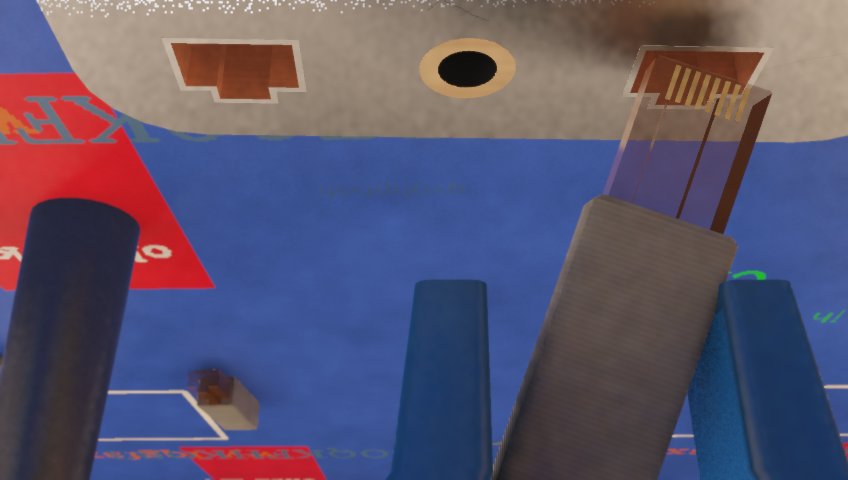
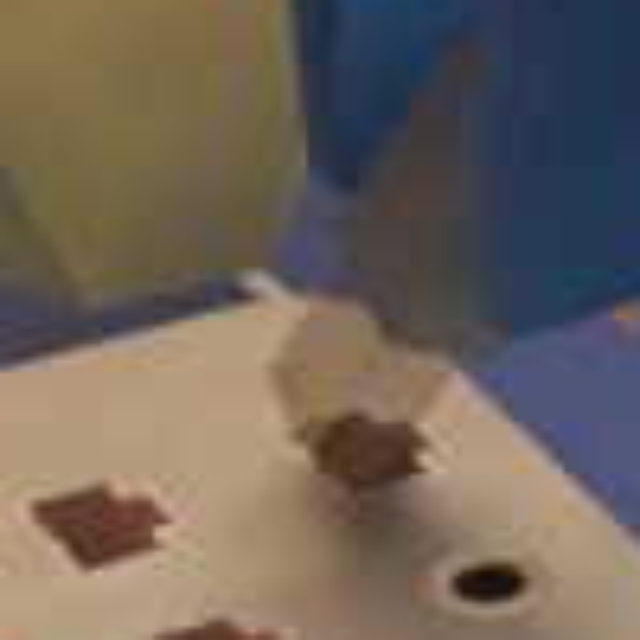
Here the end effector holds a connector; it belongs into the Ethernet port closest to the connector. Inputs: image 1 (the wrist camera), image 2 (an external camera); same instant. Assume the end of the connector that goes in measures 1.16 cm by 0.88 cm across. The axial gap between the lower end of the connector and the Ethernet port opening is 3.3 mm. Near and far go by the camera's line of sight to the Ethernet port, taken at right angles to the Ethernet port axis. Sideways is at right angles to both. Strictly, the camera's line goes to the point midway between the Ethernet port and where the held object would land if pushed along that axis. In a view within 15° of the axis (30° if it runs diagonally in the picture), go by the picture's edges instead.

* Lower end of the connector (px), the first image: [707, 79]
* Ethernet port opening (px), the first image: [695, 72]
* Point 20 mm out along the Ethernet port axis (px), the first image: [723, 241]
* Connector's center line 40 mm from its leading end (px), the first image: [576, 454]
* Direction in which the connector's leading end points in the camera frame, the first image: [0.33, -0.94, 0.01]
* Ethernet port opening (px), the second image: [358, 452]
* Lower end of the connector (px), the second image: [321, 428]
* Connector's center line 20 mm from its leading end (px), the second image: [440, 251]
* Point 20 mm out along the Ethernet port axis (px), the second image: [345, 236]
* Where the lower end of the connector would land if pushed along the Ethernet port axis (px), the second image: [323, 463]
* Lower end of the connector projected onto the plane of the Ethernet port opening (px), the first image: [702, 53]
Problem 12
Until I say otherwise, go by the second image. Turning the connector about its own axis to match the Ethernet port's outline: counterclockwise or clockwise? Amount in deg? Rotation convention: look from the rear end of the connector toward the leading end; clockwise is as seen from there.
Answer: Clockwise, 1°
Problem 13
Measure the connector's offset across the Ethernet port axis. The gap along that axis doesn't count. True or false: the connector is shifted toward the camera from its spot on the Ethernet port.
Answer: True
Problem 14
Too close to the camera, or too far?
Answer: Too close.
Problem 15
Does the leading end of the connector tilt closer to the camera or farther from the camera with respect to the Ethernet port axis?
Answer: Farther
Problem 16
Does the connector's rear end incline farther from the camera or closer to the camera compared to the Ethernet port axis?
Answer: Closer
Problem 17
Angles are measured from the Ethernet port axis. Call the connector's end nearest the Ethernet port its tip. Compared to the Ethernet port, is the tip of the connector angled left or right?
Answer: Left.
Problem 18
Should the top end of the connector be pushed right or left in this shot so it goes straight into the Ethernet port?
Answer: Left.
